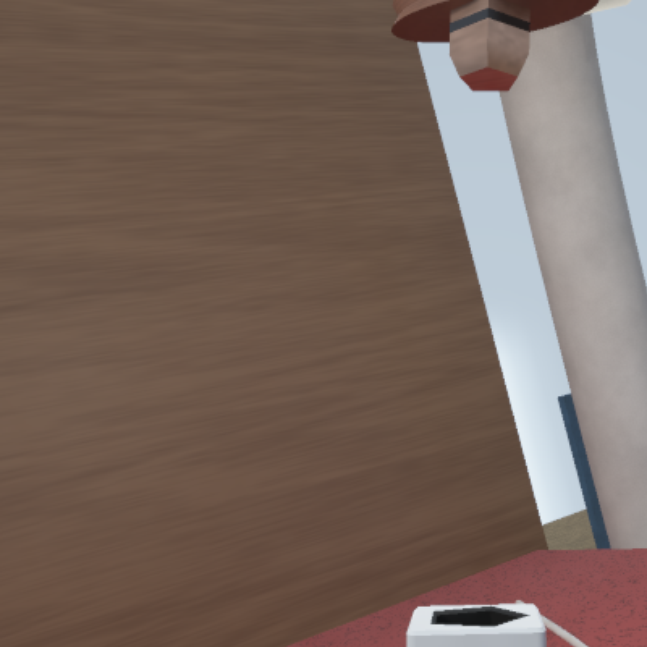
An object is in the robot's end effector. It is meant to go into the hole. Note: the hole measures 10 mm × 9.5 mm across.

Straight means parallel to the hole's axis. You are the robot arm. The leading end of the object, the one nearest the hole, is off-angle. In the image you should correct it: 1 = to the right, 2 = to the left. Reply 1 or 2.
1
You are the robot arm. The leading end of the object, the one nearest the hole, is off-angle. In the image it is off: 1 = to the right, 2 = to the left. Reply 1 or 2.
2
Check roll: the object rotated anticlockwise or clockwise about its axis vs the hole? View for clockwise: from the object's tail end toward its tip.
clockwise
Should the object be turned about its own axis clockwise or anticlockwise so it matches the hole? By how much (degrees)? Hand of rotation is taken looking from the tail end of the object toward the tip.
23° anticlockwise
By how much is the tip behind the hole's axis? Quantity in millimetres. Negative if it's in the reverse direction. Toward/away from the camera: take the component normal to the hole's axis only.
4.0
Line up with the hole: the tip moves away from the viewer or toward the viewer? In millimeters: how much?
4.0 mm toward
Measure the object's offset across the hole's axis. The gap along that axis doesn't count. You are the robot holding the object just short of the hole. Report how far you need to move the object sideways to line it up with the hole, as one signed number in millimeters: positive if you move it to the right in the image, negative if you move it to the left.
-2.9 mm
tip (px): (489, 80)
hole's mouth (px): (475, 616)
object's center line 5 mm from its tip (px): (490, 39)
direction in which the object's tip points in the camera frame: [-0.03, 1.00, -0.09]
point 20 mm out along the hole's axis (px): (471, 428)
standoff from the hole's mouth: 59.8 mm
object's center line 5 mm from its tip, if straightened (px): (488, 38)
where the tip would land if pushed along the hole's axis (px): (502, 608)
